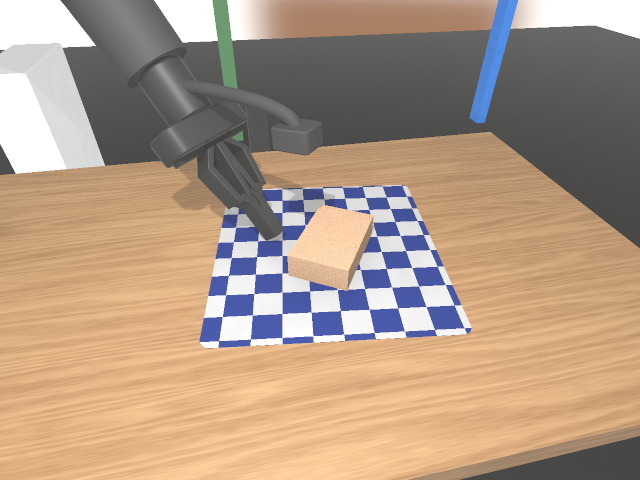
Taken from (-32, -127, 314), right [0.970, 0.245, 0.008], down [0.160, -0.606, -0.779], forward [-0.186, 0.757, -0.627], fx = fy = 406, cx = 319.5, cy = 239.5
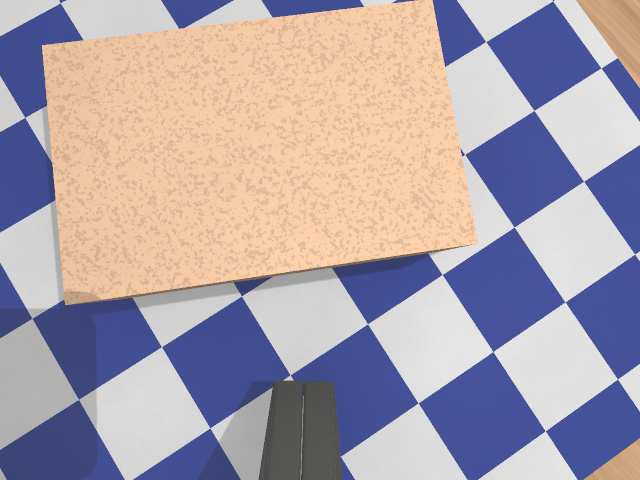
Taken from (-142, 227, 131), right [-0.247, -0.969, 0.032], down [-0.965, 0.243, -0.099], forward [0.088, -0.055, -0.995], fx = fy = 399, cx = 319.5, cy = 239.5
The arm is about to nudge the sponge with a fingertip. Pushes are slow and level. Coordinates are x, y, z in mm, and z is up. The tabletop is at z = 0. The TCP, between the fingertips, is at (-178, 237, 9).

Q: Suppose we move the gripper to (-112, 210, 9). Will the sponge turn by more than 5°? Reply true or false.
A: true

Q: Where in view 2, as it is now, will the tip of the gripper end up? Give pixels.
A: (336, 175)

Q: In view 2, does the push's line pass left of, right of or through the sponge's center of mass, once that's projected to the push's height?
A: Right of it
